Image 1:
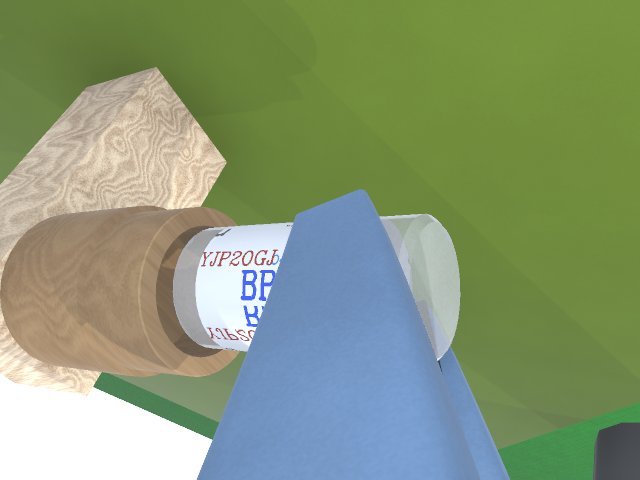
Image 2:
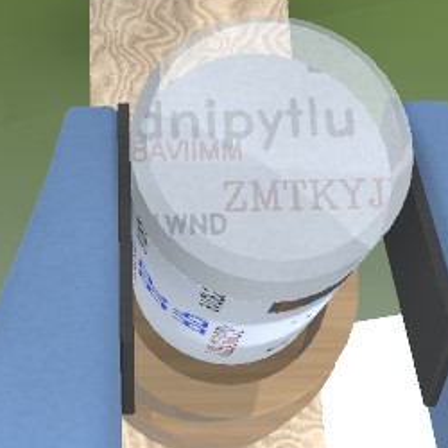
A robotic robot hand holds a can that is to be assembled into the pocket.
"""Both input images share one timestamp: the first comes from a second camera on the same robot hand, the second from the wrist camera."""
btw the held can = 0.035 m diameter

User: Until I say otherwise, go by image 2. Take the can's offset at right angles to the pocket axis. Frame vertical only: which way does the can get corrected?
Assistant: Toward the bottom
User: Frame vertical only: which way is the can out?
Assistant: Toward the top
